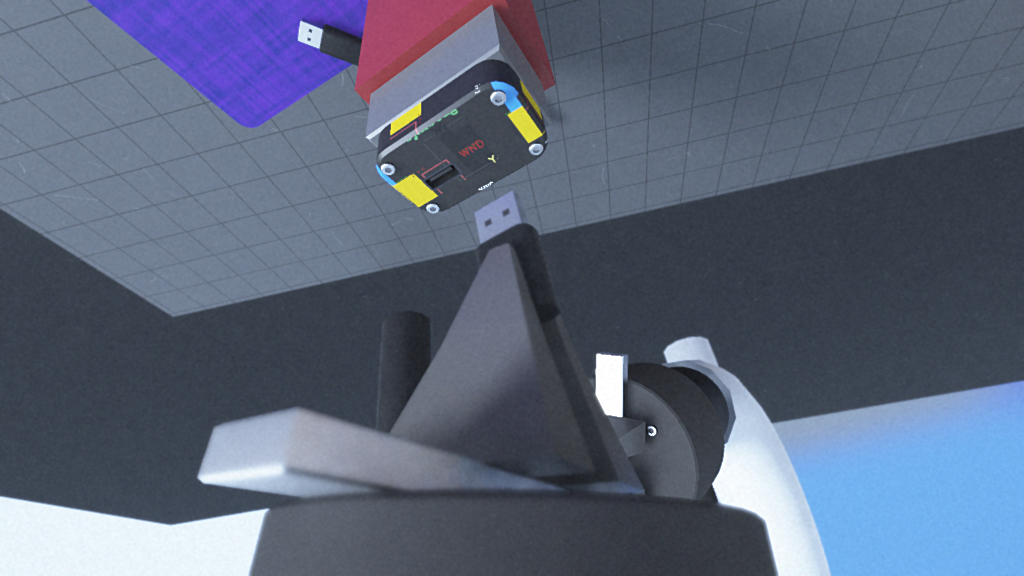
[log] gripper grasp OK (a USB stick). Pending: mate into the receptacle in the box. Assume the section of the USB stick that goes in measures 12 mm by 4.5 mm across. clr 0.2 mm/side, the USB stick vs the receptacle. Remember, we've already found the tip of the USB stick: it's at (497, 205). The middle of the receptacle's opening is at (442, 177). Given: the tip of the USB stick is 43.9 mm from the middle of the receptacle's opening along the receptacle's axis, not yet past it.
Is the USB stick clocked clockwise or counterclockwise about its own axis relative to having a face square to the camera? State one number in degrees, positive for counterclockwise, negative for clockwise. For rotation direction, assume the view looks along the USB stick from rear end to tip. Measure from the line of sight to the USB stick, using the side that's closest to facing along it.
24
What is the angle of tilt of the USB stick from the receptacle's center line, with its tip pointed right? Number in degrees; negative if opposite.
-5
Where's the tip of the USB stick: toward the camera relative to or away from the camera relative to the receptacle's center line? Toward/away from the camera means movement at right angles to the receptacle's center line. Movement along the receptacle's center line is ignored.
toward
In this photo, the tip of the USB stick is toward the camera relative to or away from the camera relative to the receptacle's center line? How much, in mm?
toward, 27.7 mm
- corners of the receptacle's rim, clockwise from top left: (424, 181), (451, 164), (460, 173), (433, 189)
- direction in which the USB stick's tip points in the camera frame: [-0.19, -0.82, 0.54]
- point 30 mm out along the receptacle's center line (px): (444, 240)
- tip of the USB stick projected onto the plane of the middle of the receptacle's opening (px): (485, 104)
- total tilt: 5°
